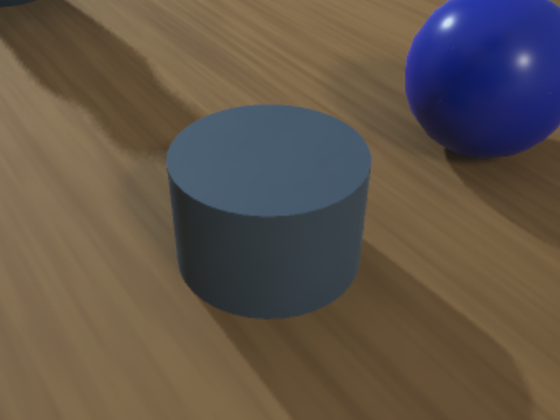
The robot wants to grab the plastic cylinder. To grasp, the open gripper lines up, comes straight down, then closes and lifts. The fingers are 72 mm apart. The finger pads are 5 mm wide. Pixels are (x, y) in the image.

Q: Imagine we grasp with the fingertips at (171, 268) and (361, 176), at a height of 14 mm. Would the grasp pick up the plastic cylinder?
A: Yes.
